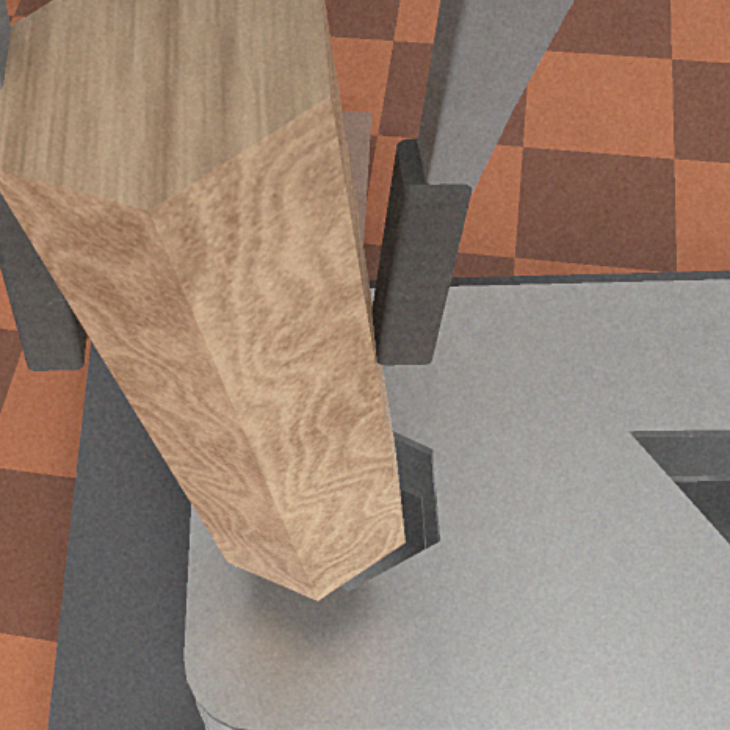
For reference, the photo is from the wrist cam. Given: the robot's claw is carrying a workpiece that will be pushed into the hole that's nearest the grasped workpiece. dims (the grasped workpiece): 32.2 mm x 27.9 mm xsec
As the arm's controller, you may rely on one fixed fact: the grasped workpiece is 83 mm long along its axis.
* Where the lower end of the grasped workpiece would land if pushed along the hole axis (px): (311, 541)
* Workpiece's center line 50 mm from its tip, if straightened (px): (314, 297)

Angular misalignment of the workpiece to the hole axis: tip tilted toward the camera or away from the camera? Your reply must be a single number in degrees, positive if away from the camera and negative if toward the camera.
2

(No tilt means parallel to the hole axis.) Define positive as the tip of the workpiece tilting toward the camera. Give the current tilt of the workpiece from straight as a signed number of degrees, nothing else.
-2
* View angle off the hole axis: 28°
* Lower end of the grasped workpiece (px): (311, 506)
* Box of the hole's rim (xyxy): [255, 413, 439, 585]

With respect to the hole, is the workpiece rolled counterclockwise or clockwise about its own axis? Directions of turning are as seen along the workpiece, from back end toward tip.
Counterclockwise

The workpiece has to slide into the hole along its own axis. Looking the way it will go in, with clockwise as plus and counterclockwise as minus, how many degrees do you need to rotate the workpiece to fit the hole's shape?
+2°
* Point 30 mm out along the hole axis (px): (353, 398)
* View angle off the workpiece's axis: 28°
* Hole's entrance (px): (345, 495)

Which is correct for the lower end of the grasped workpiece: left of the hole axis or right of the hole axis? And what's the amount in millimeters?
Left, 5 mm

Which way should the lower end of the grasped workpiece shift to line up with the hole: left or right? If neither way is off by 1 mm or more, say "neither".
Right

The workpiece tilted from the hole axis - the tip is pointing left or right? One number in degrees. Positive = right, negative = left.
9

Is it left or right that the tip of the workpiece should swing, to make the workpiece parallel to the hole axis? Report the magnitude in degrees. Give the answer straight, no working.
Left, 9°

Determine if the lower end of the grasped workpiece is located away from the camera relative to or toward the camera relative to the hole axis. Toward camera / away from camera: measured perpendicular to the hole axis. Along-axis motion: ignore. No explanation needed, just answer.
Toward

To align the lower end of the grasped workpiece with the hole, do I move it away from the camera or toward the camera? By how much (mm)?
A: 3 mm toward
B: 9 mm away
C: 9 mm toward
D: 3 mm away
B
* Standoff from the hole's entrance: 13 mm
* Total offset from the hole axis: 11 mm
